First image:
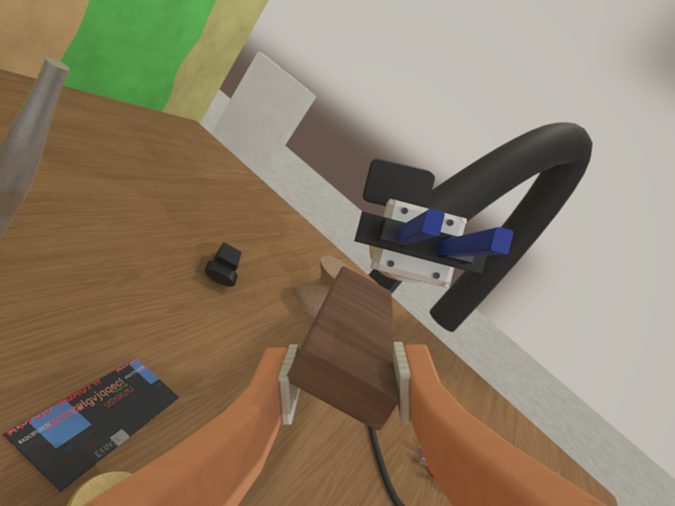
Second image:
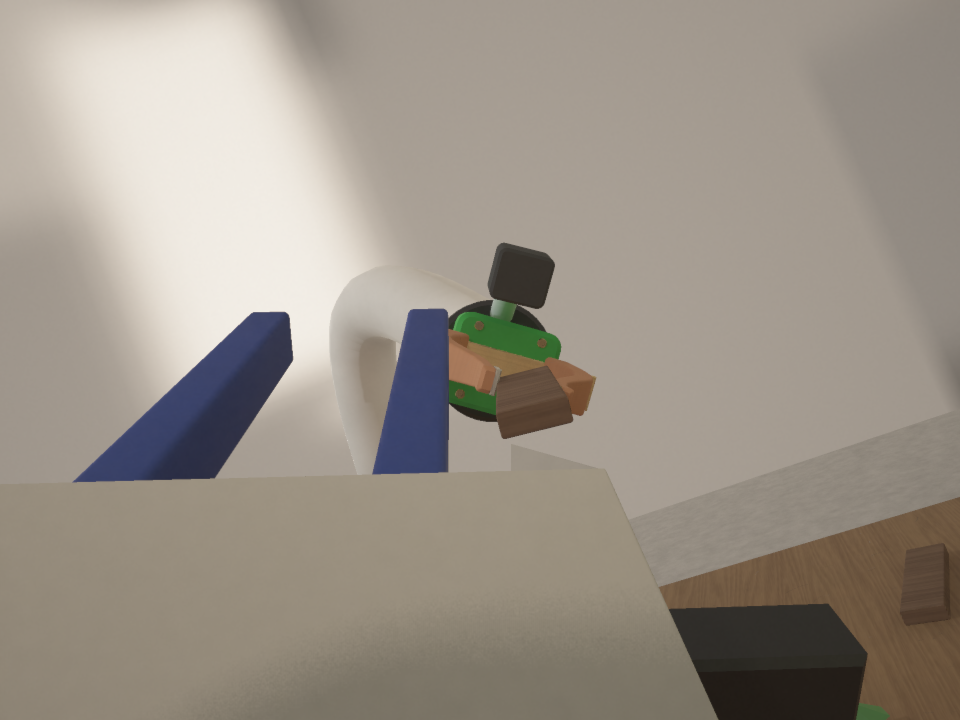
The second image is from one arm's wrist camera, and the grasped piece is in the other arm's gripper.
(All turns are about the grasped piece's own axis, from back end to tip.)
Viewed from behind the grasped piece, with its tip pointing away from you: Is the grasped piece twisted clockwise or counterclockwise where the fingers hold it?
clockwise

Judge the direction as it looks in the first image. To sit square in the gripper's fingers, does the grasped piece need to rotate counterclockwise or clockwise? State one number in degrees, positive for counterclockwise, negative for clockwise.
30

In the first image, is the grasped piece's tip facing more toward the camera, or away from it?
away

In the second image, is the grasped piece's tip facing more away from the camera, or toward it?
toward

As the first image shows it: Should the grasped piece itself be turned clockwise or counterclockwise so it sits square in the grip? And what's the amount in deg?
counterclockwise, 30 deg
